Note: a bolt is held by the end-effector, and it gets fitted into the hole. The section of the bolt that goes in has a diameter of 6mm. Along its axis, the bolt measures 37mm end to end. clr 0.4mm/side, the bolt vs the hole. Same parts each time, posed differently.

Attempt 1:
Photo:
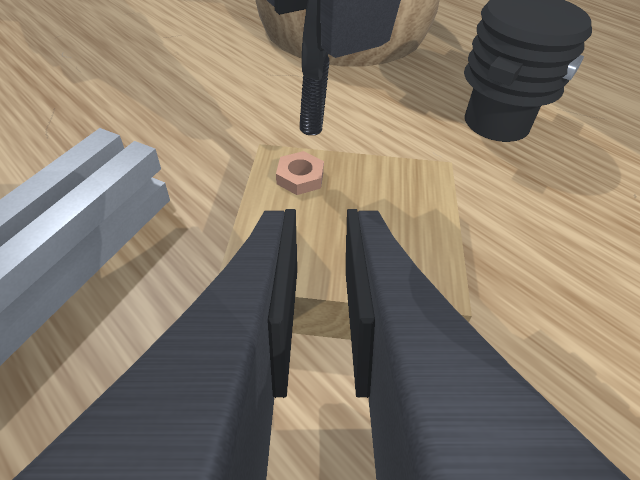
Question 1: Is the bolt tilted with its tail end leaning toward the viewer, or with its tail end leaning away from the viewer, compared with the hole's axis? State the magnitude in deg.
0°

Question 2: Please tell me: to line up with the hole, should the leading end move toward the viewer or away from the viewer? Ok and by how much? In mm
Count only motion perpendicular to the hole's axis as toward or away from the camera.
1.6 mm toward

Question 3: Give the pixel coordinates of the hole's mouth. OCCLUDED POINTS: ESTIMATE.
[300, 167]

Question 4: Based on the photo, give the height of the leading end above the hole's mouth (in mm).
11.3

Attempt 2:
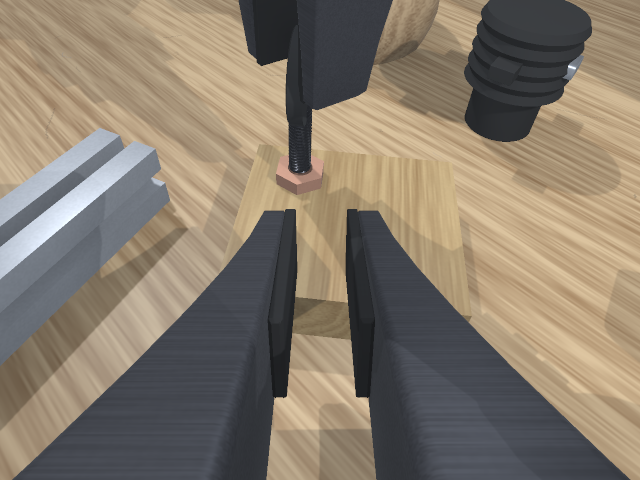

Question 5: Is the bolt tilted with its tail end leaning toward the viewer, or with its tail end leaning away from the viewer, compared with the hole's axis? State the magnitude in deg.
0°

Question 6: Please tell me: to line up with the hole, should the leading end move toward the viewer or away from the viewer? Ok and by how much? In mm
0.3 mm away

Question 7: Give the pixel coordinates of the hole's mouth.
[300, 167]

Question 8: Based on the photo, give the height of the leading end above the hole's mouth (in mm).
0.4

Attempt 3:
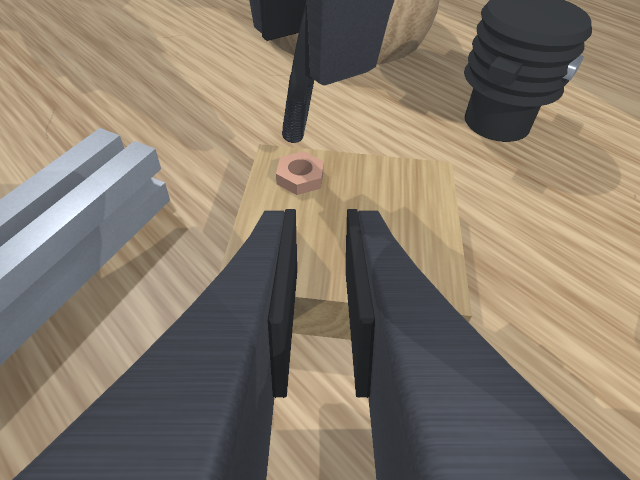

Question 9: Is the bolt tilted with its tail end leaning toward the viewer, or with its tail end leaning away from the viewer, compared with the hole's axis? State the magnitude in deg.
10° toward

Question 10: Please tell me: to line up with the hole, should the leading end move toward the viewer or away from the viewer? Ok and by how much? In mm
5.2 mm toward

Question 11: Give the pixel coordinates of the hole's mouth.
[300, 167]

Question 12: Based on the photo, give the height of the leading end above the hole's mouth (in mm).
6.7

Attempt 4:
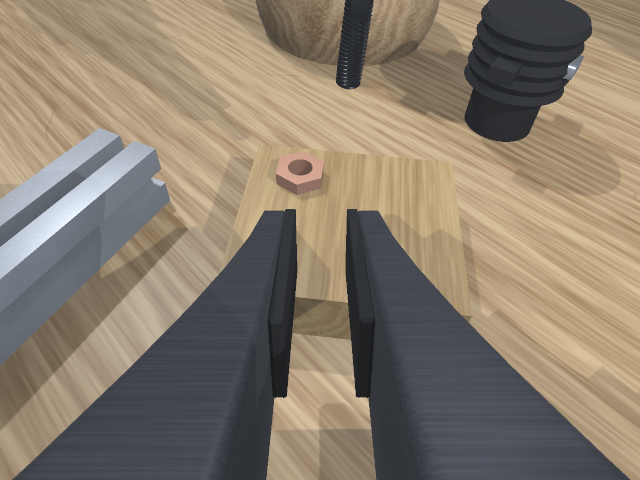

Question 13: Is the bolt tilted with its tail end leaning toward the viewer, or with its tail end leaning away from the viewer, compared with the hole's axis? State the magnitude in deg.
3° toward

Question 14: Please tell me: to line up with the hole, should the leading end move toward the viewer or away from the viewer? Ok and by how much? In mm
1.6 mm toward

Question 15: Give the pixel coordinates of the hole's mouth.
[300, 167]

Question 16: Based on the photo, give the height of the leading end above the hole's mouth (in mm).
25.1

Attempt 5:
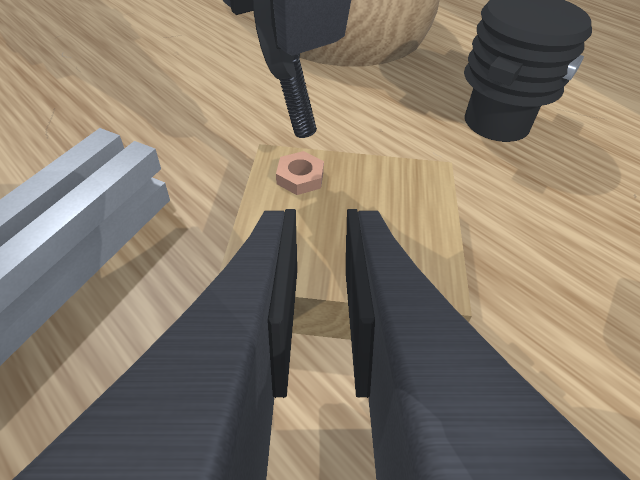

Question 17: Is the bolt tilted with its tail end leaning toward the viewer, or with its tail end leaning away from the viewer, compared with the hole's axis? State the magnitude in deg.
6° away

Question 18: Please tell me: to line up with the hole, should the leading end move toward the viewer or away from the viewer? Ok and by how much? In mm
0.8 mm toward

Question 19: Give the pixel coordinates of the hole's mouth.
[300, 167]

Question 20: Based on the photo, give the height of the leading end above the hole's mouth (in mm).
11.0

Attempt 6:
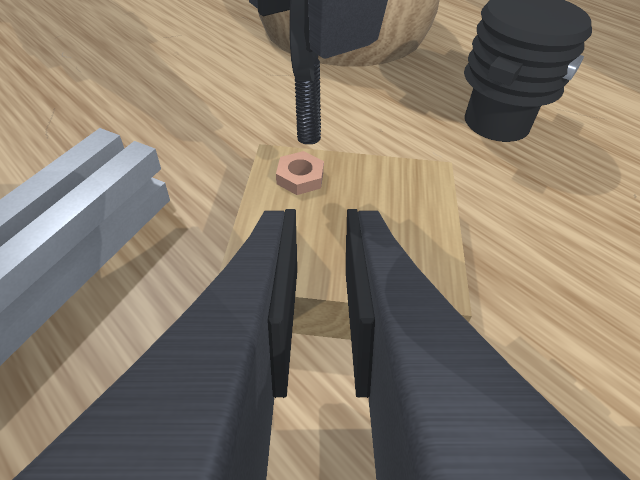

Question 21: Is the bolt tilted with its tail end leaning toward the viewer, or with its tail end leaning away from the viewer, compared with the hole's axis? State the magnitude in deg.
7° away

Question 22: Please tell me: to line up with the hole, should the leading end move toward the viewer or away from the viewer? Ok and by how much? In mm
3.3 mm away

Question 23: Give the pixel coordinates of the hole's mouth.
[300, 167]

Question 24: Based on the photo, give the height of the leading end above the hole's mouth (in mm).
11.9

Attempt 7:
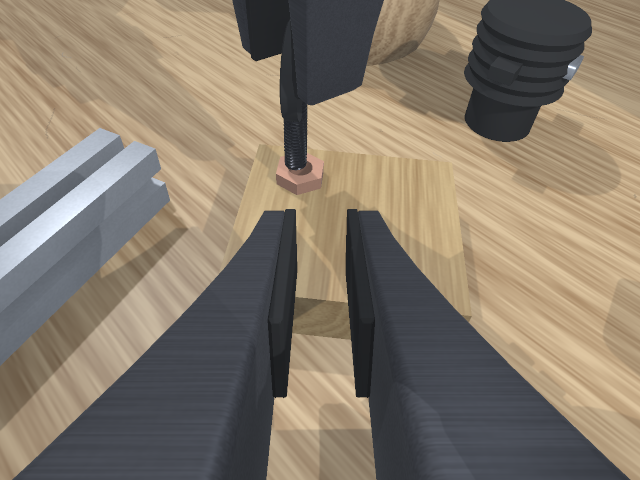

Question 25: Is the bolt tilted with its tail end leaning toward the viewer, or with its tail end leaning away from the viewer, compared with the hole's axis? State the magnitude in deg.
0°

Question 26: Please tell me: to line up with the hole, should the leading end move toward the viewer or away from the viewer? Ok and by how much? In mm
0.8 mm away

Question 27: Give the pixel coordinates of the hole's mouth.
[300, 167]

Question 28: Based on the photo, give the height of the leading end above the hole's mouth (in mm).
2.0

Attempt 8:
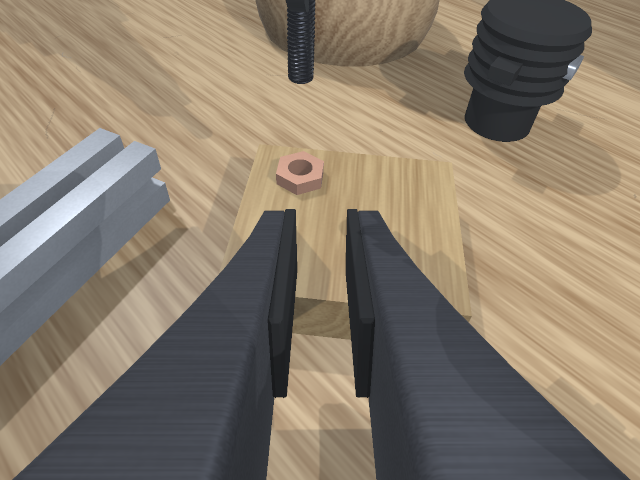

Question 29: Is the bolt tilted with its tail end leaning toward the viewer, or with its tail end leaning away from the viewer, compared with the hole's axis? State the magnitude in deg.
0°

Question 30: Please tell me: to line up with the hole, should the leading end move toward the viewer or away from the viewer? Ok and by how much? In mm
0.0 mm

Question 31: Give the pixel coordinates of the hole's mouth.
[300, 167]

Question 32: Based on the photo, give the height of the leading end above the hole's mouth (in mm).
26.6
